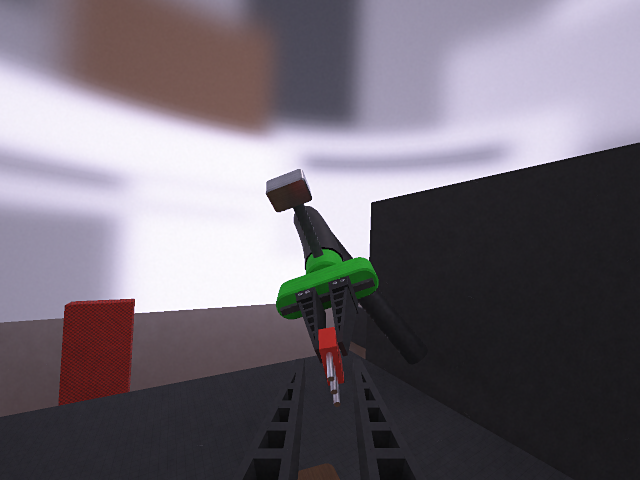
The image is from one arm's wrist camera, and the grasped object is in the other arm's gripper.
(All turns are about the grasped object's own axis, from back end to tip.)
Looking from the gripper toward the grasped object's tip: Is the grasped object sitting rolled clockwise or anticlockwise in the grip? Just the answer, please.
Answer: Anticlockwise
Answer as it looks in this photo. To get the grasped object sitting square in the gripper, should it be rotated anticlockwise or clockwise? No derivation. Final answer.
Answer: Anticlockwise
